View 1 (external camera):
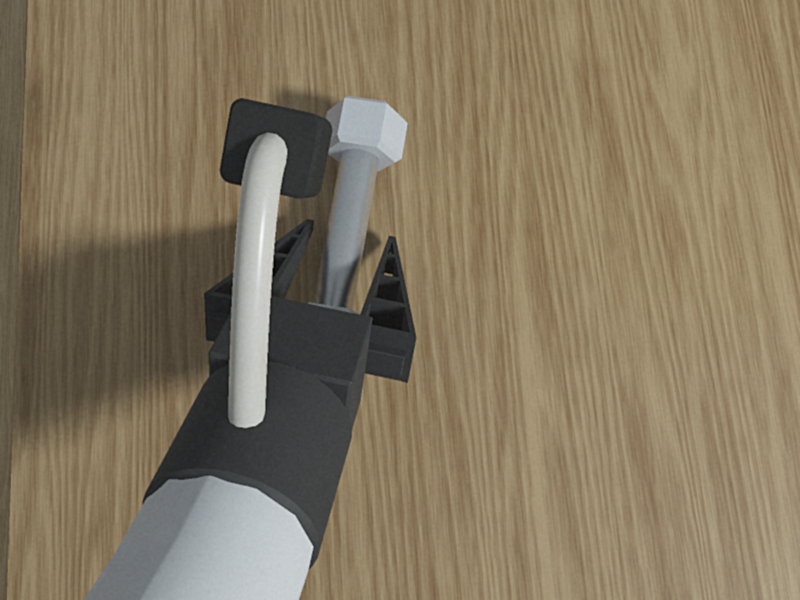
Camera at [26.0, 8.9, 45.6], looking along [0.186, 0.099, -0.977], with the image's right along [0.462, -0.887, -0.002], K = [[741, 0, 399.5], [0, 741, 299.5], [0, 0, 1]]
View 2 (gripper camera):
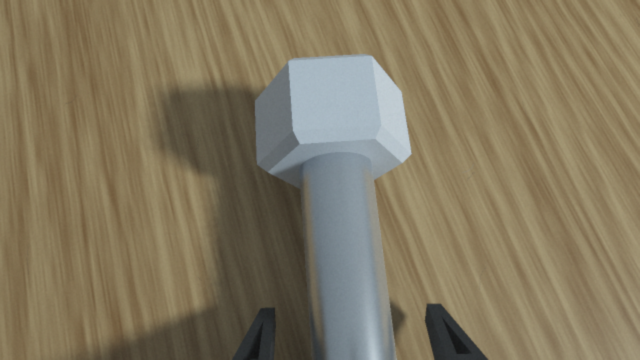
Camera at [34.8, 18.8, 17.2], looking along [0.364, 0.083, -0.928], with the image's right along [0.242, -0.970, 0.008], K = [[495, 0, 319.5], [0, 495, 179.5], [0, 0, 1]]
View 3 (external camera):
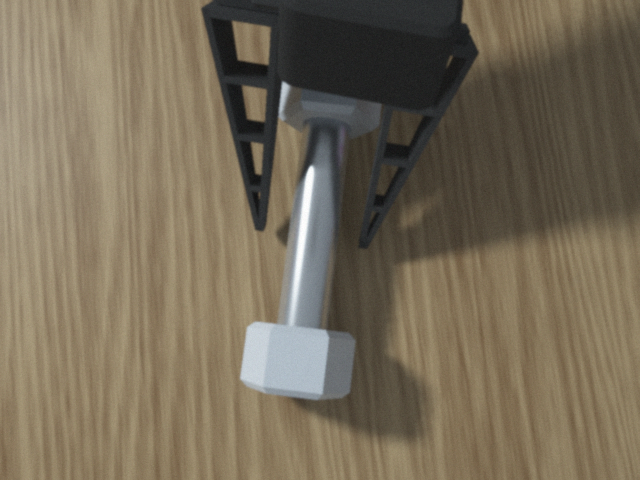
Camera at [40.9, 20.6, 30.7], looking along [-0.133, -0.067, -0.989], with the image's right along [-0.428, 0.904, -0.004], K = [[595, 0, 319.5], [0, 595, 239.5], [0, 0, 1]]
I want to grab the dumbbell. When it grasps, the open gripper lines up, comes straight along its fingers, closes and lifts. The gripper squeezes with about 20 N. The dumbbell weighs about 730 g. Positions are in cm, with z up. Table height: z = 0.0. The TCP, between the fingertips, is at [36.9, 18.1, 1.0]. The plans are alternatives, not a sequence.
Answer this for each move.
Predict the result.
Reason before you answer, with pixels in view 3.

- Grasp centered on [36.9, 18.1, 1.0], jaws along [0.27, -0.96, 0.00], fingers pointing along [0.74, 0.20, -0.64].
Open fingertips: [265, 228] and [358, 244]
Their height above the table: 1.0 cm
Way in: clear.
The fingers overlap it by 4.2 cm from their tips.
Width at the pads: 2.7 cm
Once gripped, the pads press on it about 20° from head-on.
Weight: about 730 g
Center of mass: [314, 224]
The pads can hold that.
Answer: It's held firmly, and lifts cleanly.

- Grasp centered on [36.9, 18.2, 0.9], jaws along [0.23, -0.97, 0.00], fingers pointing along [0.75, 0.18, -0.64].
Open fingertips: [266, 226] and [359, 246]
Their height above the table: 0.9 cm
Way in: clear.
The fingers overlap it by 4.3 cm from their tips.
Width at the pads: 2.8 cm
Once gripped, the pads press on it about 20° from head-on.
Weight: about 730 g
Center of mass: [314, 224]
The pads can hold that.
Answer: It's held firmly, and lifts cleanly.

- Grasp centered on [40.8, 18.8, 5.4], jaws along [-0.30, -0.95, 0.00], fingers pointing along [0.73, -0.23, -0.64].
Open fingertips: [244, 270] and [326, 348]
Their height above the table: 5.4 cm
Way in: clear.
Between the pads: nothing. They close 1.1 cm short of it.
Answer: The fingers miss it, and close on air.
